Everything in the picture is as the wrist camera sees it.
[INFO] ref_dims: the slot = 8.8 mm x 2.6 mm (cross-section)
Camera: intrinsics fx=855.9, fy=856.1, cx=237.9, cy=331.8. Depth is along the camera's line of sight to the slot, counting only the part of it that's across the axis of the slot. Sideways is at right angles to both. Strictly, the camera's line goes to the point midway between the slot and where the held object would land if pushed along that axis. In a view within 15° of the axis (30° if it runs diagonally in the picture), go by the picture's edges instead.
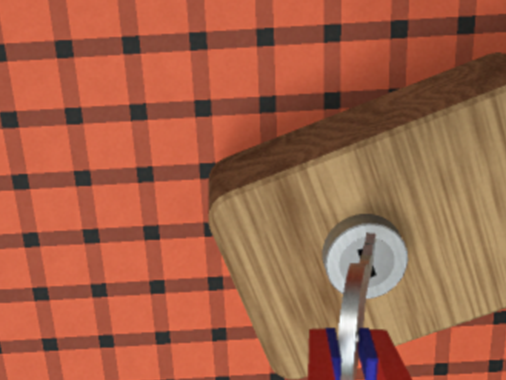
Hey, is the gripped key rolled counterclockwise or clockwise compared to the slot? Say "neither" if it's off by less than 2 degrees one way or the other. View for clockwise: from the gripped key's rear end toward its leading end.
Clockwise
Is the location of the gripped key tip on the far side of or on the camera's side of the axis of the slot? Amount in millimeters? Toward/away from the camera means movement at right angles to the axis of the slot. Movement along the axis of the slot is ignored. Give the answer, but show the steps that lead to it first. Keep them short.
Leading end at (371, 241), slot at (366, 262)
Gap along the axis ≈ 8.2 mm
Pushed straight in, it lands at (365, 228)
Its miss has a component of 32.0 px towards the camera
Scale that way ≈ 3.54 px/mm
Offset = 32.0 / 3.54 = 9.0 mm
So: Camera's side, 9.0 mm
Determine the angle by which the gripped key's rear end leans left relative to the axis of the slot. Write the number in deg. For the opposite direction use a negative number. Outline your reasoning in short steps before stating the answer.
Leading end at (371, 241)
50 mm back along its center line: (346, 348)
If it were straight, that would be at (413, 341)
The difference has a component of 64.8 px left
At about 5.17 px/mm, that's 64.8 / 5.17 = 12.5 mm
Its rear end leans asin(12.5 / 50) = 14° that way, so its leading end points right
So: 14
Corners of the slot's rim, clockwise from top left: (356, 250), (366, 246), (376, 275), (367, 278)
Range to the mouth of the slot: 22.5 cm
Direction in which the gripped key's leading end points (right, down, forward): [0.22, -0.51, 0.83]
